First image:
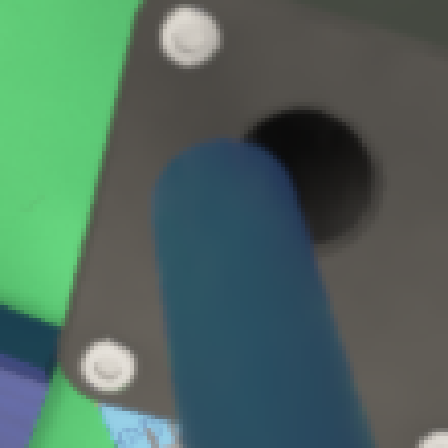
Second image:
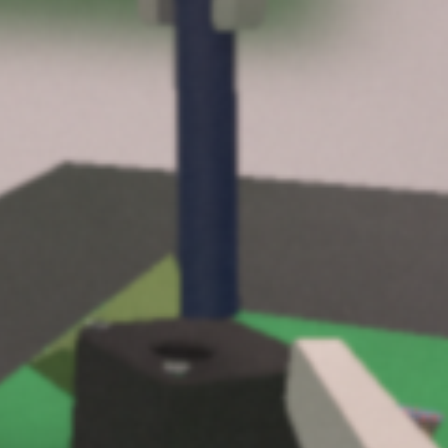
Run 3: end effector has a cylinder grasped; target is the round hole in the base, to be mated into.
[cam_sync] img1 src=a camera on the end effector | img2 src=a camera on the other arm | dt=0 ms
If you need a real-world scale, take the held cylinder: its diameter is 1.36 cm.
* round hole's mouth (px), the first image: (302, 181)
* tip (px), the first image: (223, 209)
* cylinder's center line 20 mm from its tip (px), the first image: (241, 288)
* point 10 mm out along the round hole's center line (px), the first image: (297, 214)
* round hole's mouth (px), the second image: (183, 349)
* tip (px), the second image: (209, 314)
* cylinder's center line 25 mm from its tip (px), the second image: (207, 202)
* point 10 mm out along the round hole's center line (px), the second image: (187, 308)
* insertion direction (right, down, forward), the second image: [-0.06, 0.95, 0.31]
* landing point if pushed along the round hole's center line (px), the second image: (205, 357)
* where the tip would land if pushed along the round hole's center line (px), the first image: (231, 176)
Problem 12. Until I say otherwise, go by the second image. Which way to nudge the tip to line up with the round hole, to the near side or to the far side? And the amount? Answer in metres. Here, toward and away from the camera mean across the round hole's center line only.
0.0047 m to the far side
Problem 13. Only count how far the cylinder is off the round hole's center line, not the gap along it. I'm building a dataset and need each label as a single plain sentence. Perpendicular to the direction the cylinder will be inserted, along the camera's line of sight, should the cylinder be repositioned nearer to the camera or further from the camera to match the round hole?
It should be repositioned further from the camera.
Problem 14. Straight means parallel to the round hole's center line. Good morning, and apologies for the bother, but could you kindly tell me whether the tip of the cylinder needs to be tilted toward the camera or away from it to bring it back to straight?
Away
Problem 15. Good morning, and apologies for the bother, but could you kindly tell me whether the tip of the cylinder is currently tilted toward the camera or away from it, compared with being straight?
Toward
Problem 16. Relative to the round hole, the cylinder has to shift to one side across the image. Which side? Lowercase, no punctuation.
left
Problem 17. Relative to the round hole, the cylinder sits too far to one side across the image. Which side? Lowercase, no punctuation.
right
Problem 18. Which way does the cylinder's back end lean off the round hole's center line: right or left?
left
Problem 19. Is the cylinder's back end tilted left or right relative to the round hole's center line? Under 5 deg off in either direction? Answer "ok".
left
